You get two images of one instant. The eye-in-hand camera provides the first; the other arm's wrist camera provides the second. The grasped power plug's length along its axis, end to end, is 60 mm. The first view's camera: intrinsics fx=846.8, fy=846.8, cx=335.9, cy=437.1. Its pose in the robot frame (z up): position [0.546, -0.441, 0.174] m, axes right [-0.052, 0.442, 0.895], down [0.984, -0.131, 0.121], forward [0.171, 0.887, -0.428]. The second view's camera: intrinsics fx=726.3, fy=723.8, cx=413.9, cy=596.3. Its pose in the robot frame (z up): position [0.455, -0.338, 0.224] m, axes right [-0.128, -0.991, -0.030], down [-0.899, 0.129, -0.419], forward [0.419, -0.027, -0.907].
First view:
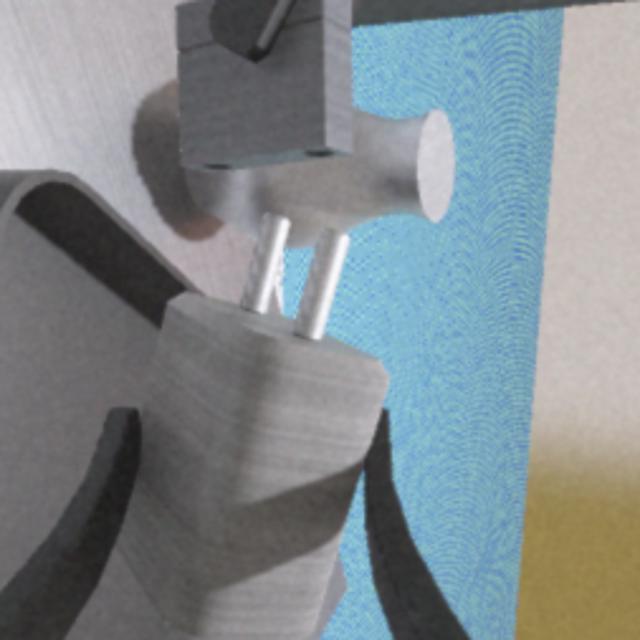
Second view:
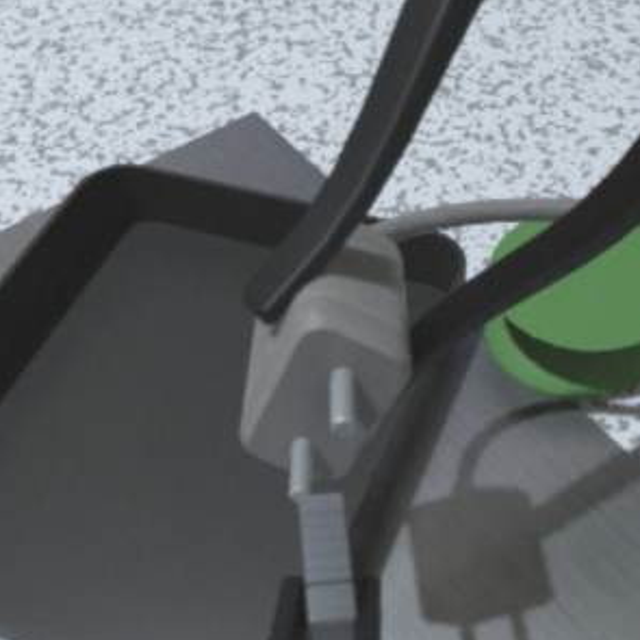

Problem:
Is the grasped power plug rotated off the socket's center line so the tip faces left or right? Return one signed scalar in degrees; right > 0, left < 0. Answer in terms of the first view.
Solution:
+17

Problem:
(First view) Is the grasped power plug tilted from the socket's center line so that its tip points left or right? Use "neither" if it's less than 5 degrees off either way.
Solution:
right

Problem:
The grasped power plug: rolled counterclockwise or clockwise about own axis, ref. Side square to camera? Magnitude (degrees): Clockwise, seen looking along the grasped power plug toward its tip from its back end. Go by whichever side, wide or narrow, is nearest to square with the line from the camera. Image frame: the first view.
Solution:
28 degrees clockwise

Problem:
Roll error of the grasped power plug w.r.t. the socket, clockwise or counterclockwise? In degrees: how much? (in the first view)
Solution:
27 degrees counterclockwise

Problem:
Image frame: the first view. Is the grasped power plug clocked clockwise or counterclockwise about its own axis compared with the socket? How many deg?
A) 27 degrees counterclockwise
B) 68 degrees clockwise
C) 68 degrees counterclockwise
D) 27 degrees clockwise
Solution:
A

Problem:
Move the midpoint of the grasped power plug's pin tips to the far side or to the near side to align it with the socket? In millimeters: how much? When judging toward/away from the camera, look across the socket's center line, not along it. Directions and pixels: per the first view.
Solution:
4.8 mm to the far side

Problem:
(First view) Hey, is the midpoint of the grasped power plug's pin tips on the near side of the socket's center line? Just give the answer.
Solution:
yes

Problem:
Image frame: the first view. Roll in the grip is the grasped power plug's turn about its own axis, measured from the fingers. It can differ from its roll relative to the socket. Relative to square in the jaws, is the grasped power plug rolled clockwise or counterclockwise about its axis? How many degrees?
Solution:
31 degrees clockwise

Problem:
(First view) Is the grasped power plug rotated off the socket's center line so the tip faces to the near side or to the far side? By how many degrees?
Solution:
5 degrees to the near side

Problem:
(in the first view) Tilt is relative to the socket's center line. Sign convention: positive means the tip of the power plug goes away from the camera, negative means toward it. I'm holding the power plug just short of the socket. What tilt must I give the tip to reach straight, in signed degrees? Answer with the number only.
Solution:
5
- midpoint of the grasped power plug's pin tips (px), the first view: [305, 222]
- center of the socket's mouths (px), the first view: [264, 160]
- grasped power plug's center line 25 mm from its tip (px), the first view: [261, 383]
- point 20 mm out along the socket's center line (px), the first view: [267, 294]
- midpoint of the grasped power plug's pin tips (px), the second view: [320, 464]
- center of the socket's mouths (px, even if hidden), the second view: [323, 529]
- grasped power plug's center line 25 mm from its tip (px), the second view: [323, 383]
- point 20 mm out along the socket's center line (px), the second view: [315, 440]
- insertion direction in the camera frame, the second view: [0.13, 0.93, -0.35]
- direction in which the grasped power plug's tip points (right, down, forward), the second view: [0.06, 0.79, -0.61]
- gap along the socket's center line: 9.7 mm
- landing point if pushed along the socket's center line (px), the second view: [324, 510]
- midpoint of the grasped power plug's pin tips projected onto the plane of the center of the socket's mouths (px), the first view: [304, 154]
